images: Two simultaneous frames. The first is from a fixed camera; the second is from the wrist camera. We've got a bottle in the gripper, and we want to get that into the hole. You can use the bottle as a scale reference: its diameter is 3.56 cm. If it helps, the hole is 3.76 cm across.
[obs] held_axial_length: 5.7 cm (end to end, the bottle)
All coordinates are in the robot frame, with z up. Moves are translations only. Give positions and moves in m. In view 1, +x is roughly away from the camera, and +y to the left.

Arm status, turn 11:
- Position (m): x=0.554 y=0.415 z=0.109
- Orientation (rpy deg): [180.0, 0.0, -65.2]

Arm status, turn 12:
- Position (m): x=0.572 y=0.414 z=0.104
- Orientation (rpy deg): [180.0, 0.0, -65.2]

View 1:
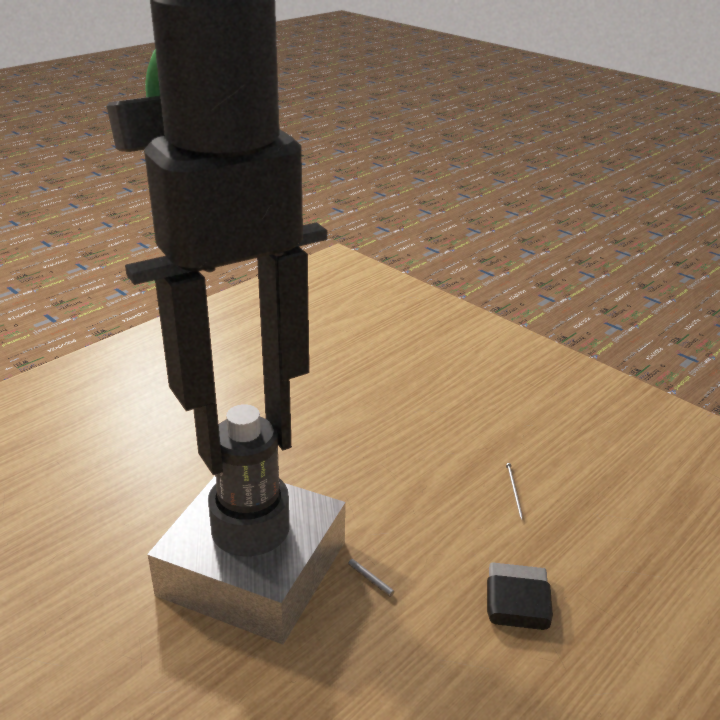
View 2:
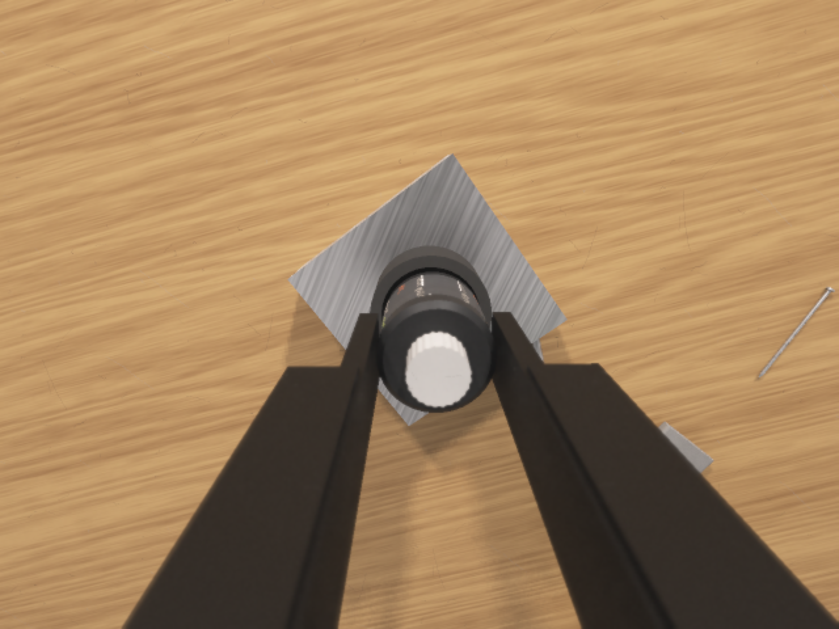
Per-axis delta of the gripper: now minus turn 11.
x=0.018 y=-0.001 z=-0.005
